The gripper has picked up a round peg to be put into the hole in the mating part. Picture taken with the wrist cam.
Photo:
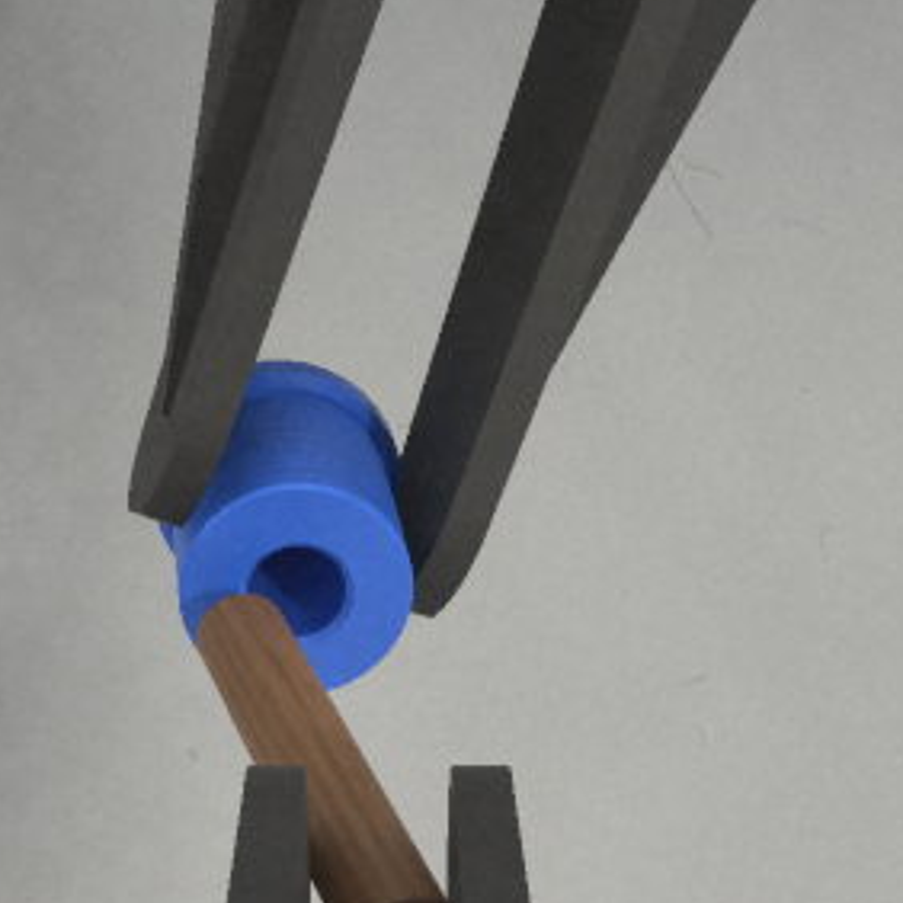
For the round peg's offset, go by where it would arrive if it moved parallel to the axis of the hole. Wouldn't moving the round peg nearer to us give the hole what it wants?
Yes

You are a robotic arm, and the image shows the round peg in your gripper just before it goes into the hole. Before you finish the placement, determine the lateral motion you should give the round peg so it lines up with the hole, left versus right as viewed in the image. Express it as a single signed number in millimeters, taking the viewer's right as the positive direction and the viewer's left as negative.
+4.9 mm

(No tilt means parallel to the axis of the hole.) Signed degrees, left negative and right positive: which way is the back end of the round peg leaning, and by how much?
+10°

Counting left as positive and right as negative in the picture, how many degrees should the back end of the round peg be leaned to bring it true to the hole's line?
10°
